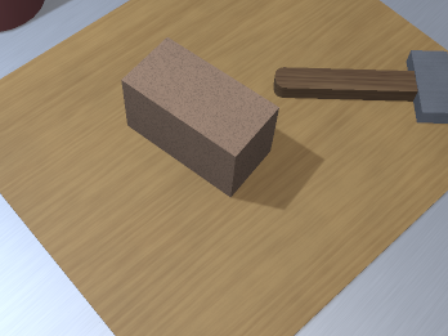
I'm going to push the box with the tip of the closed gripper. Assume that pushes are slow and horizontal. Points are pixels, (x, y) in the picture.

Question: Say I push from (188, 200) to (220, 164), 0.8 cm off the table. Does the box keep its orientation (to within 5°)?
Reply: No
